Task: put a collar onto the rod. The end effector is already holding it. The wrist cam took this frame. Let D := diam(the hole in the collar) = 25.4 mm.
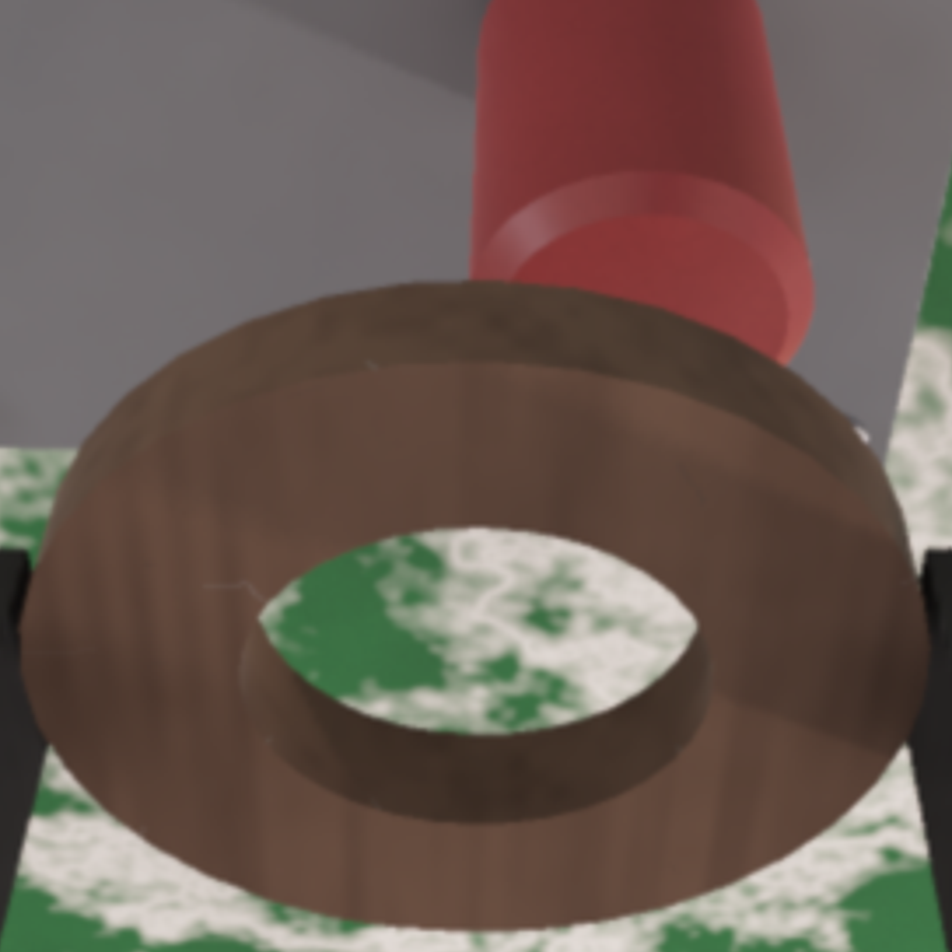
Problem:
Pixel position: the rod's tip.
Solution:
[642, 326]
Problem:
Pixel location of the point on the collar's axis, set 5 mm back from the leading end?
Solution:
[477, 673]
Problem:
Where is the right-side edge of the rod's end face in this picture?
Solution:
[788, 322]
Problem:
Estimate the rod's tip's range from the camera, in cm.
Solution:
12.4 cm
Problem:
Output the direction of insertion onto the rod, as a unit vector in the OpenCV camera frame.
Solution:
[-0.01, -0.56, 0.83]
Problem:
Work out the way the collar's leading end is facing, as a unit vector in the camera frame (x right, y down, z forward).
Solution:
[-0.01, -0.56, 0.83]
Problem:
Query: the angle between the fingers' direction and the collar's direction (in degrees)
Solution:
0
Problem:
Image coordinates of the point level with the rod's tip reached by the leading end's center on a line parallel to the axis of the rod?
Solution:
[488, 301]
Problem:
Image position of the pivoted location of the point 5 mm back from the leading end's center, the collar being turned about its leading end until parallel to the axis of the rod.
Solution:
[477, 673]
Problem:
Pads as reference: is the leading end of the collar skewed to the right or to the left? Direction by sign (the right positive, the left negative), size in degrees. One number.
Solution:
0
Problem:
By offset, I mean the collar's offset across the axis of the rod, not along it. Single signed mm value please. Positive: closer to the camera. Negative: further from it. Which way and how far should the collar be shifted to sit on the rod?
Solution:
-2.6
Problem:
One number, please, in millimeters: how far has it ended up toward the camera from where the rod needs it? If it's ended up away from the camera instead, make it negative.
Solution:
+2.6 mm
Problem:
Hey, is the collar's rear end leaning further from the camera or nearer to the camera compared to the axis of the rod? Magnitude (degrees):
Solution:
0 degrees
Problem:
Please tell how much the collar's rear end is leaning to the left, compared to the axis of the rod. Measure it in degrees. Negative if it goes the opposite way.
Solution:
0
